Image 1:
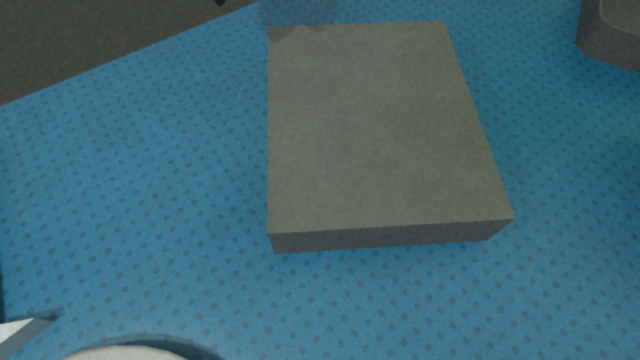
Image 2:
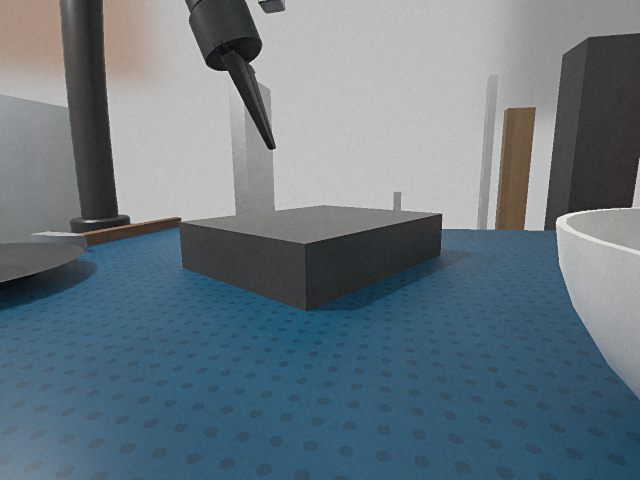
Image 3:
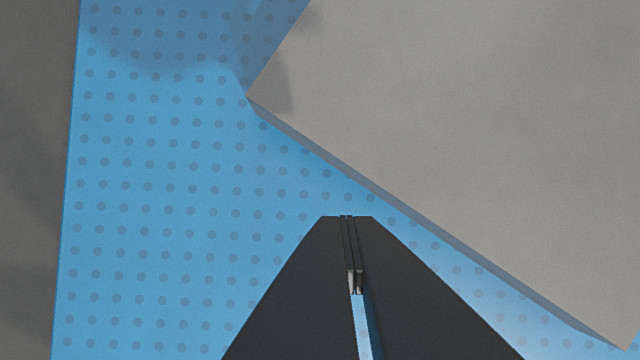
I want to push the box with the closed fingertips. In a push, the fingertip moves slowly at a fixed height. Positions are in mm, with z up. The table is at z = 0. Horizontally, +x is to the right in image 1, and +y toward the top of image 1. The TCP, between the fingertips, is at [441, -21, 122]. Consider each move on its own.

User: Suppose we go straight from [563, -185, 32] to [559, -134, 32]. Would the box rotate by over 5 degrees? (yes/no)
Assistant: no

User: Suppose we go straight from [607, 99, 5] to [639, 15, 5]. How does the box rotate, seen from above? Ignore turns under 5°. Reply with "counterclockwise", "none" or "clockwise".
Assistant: clockwise

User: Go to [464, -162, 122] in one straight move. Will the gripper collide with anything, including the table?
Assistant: No.

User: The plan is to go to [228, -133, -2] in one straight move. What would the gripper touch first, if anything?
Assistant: The hammer

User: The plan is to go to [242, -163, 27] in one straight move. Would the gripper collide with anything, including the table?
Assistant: No

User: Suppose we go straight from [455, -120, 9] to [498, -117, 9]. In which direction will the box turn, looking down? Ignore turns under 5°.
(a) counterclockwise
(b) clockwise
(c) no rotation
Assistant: a

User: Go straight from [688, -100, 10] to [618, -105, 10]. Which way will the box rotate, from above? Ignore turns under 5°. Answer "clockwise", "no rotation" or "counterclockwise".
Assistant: clockwise

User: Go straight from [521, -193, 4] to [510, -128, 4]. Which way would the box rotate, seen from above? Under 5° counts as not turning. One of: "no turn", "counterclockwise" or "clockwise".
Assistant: clockwise

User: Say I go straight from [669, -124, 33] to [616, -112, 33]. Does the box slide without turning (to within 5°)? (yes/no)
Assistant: no
